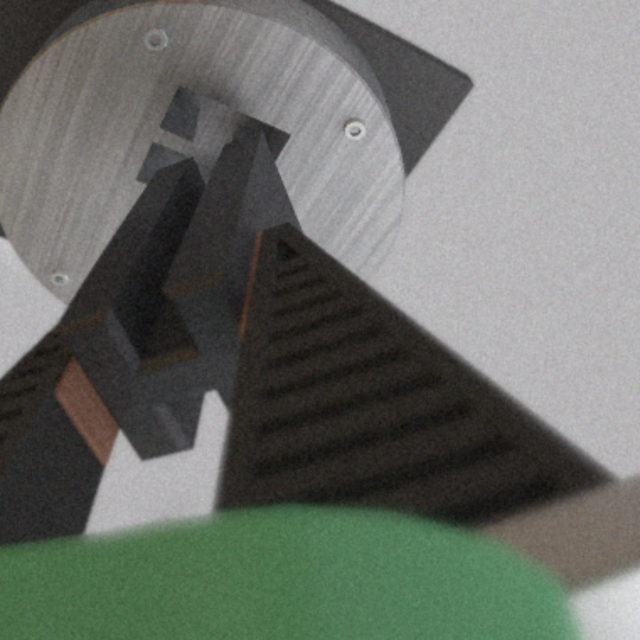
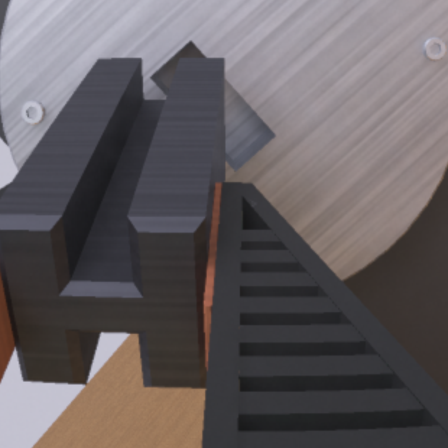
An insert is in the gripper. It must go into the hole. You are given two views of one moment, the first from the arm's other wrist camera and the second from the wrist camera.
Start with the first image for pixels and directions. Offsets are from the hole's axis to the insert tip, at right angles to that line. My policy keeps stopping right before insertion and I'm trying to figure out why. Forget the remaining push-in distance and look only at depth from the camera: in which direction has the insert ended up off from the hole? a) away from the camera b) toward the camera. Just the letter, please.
a
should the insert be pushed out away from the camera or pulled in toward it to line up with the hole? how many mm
pulled in toward the camera, 1.9 mm
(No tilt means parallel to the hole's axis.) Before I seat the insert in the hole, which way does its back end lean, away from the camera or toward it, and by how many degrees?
Toward the camera, by 14.2 degrees.
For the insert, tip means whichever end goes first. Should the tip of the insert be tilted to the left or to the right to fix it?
The tip should be tilted to the left.
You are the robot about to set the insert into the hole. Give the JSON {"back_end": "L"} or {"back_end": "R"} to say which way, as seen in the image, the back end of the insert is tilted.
{"back_end": "L"}
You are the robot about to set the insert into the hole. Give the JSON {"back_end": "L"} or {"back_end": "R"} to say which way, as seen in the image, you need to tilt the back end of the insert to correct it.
{"back_end": "R"}
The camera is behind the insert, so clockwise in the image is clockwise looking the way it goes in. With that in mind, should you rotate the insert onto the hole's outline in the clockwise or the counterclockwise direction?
Rotate it in the counterclockwise direction.
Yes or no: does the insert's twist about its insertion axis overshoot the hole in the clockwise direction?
Yes
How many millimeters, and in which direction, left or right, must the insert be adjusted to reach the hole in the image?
5.5 mm, left
